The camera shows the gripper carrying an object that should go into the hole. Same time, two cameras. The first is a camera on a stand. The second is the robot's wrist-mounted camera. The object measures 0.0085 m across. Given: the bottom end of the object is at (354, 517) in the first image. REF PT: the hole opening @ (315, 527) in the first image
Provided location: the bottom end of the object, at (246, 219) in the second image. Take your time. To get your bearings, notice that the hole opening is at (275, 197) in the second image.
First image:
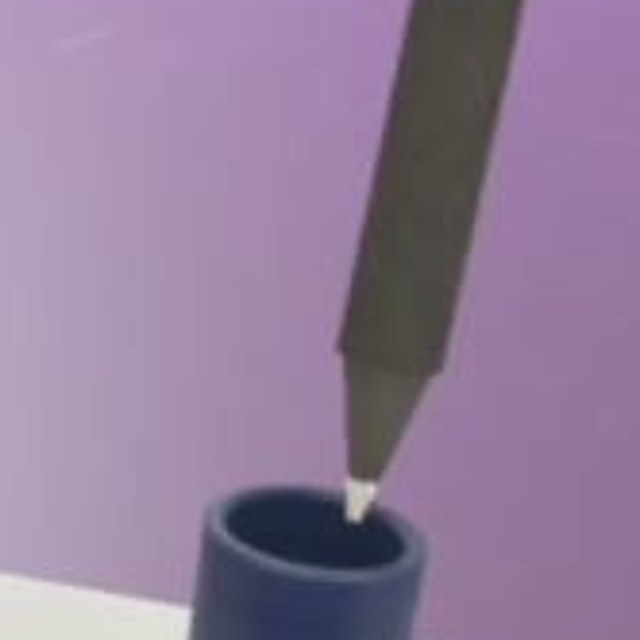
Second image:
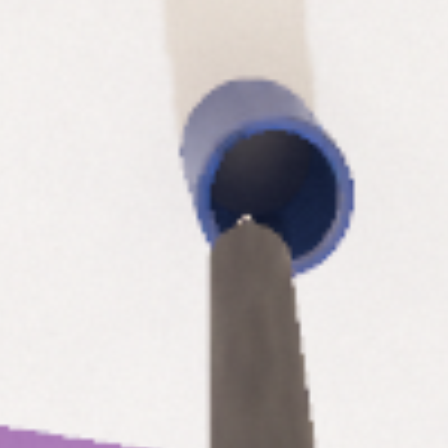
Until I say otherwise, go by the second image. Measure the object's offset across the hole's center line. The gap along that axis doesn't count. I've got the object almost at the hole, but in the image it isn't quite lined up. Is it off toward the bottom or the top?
bottom

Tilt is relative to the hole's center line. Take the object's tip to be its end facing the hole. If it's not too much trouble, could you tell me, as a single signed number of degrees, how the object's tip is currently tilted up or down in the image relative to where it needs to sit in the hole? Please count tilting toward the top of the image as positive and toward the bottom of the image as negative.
+6.5°

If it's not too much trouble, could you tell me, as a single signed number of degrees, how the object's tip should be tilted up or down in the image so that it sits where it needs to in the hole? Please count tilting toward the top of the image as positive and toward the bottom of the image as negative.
-6.5°
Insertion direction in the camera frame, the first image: [-0.10, 0.94, 0.32]
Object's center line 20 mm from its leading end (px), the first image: (407, 275)
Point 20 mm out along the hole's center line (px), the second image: (299, 243)

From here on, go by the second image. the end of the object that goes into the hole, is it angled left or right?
right
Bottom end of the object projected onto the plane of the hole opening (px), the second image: (246, 219)
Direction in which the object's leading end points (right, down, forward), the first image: [-0.18, 0.96, 0.21]
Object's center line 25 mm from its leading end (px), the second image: (252, 313)

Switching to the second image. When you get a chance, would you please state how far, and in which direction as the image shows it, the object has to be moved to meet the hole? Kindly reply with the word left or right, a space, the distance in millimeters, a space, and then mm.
right 3 mm

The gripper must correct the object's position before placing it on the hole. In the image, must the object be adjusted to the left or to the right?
To the right
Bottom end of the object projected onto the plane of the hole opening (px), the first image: (354, 520)
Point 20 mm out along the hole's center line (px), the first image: (351, 289)

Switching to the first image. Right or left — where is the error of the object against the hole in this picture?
Right

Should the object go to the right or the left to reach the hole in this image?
The left
